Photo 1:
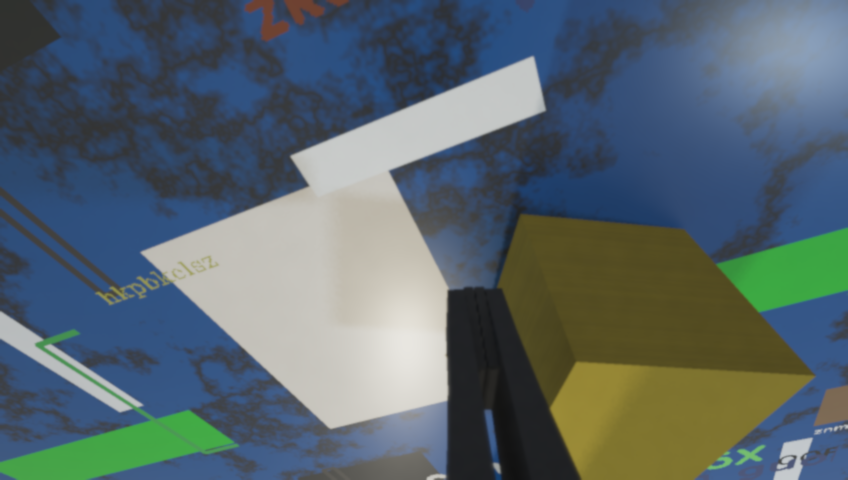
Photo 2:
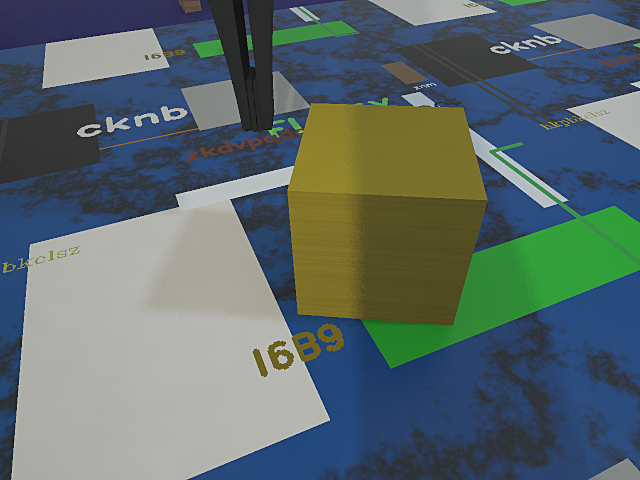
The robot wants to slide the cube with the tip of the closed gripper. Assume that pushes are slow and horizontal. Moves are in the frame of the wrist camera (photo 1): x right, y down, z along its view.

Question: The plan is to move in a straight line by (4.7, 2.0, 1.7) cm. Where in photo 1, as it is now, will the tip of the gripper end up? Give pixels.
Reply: (631, 367)

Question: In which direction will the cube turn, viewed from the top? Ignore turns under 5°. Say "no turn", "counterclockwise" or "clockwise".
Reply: clockwise
